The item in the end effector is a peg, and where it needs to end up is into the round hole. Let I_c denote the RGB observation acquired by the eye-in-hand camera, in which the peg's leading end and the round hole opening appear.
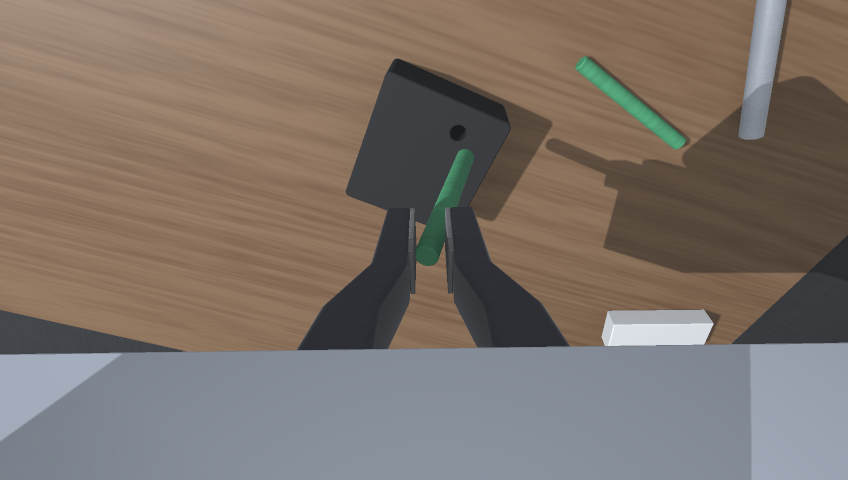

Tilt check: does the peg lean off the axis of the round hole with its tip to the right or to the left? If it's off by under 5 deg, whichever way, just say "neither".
right
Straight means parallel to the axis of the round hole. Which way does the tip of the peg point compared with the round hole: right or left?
Right
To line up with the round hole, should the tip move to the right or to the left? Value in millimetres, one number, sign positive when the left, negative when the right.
2.6
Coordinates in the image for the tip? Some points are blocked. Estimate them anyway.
(465, 156)
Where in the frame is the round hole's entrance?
(458, 133)
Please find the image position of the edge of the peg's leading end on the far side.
(465, 163)
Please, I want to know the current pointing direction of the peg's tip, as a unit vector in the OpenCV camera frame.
[0.24, -0.56, 0.79]
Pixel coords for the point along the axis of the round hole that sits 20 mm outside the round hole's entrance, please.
(458, 151)
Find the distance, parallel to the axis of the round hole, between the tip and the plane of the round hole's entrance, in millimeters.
23.0 mm
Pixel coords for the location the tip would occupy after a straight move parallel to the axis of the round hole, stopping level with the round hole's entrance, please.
(464, 135)
